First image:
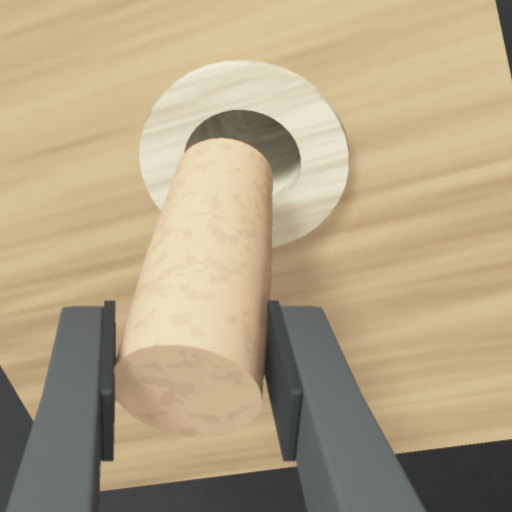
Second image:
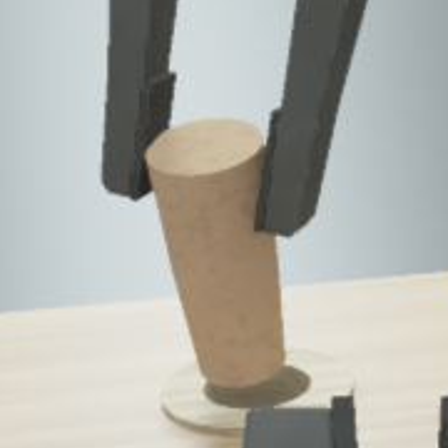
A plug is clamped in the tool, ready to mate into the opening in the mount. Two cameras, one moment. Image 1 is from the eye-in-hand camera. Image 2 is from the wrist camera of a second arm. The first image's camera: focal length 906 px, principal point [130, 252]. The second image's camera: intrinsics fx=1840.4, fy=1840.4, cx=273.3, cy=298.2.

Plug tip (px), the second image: [242, 361]
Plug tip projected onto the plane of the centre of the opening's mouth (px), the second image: [244, 385]
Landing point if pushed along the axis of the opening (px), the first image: [227, 163]
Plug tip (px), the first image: [224, 176]
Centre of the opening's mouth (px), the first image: [241, 163]
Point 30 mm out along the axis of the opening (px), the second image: [235, 157]
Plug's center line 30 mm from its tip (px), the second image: [205, 151]
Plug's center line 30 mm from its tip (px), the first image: [186, 387]
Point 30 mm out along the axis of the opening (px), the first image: [206, 321]
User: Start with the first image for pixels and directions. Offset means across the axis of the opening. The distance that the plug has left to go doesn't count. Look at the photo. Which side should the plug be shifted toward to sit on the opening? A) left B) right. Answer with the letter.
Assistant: B
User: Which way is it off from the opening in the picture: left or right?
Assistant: Left
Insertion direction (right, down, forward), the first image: [0.20, -0.55, 0.81]
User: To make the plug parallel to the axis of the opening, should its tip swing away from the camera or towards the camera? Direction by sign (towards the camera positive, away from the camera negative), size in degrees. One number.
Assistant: -11
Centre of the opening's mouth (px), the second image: [257, 385]
